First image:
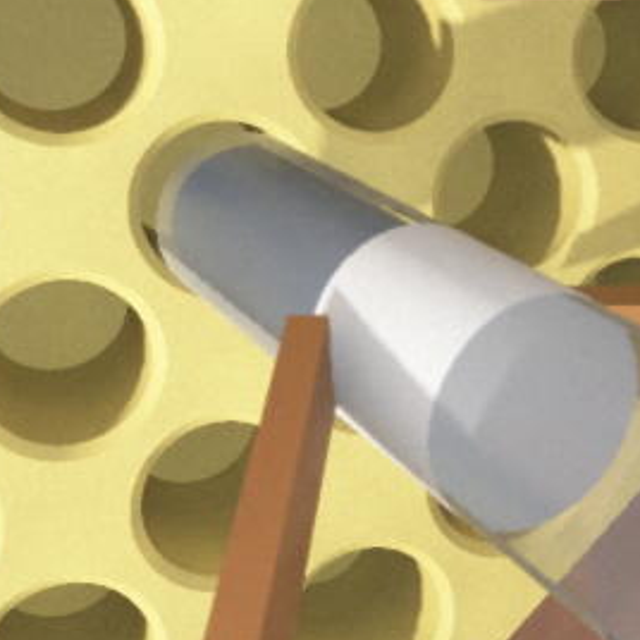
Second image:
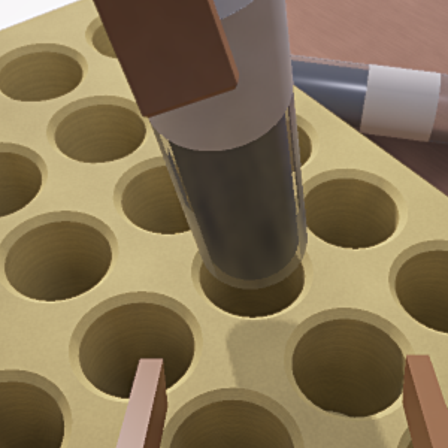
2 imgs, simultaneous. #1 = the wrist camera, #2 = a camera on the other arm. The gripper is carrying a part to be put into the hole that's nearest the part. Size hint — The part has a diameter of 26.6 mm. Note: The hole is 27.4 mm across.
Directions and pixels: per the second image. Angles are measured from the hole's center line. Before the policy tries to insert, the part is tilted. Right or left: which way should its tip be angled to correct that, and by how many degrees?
Left, 7 degrees
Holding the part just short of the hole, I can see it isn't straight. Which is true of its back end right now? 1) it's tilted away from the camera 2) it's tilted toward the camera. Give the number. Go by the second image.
2
